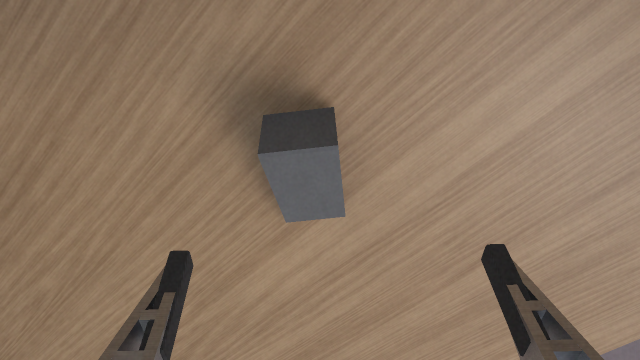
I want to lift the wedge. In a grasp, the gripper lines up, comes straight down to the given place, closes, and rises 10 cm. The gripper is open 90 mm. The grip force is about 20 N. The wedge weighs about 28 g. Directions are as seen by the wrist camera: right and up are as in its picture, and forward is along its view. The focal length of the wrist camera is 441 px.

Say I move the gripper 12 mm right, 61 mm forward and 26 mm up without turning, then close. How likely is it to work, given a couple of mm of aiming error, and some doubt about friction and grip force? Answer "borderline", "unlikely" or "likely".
likely
